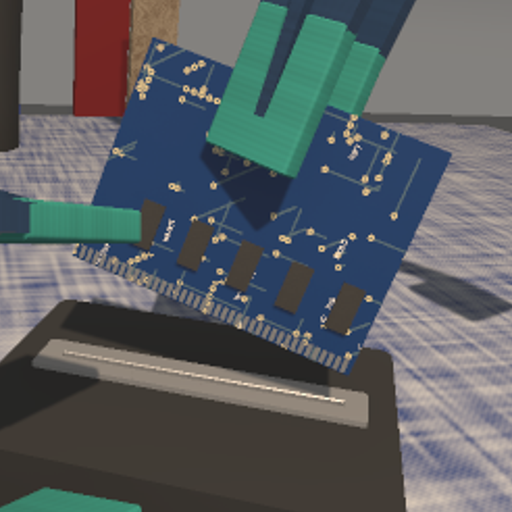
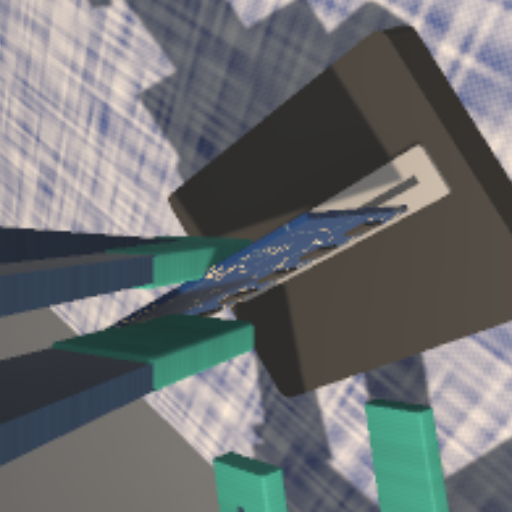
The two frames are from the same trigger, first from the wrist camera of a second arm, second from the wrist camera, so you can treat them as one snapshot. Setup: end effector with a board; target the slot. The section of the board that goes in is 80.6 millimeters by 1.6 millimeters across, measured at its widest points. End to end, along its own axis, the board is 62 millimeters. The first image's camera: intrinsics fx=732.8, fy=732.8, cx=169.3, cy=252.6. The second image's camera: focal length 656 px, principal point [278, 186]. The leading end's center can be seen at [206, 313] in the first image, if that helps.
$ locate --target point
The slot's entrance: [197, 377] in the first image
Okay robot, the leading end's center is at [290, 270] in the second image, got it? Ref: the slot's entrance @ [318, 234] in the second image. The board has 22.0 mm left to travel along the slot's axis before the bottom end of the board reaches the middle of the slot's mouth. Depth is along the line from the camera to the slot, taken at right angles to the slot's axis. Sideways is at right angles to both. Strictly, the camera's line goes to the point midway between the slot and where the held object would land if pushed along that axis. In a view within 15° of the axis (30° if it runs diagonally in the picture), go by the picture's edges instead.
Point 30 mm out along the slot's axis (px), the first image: [206, 279]
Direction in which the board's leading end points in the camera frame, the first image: [-0.36, 0.91, 0.20]
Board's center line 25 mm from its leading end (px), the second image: [246, 281]
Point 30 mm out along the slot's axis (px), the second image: [263, 270]
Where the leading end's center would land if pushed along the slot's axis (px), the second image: [329, 244]
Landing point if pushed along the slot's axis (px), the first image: [200, 385]

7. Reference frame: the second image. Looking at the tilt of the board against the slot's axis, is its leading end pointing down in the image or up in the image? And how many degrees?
10° down

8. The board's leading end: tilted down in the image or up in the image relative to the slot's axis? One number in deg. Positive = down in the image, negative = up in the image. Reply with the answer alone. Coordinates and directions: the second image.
10

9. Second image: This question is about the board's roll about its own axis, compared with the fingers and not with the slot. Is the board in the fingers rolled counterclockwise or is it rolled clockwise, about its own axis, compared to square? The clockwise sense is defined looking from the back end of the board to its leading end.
Counterclockwise

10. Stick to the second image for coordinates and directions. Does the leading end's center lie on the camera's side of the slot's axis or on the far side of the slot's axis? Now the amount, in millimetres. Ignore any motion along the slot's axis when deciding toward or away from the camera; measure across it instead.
1 mm to the camera's side

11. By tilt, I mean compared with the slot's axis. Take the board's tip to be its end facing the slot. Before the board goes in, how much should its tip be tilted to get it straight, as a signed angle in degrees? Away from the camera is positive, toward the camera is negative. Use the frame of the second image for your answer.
-16°

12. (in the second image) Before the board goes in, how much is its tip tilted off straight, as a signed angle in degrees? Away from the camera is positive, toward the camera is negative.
+16°

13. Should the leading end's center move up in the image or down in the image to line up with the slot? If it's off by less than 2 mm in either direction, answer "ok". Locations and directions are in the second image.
Up

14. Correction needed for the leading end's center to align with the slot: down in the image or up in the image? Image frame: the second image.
Up

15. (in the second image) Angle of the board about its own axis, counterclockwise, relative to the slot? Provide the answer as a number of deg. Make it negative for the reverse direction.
0

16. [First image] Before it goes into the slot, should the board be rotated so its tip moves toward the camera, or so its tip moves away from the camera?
It should be rotated so its tip moves away from the camera.

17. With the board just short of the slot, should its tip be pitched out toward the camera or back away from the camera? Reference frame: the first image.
Back away from the camera
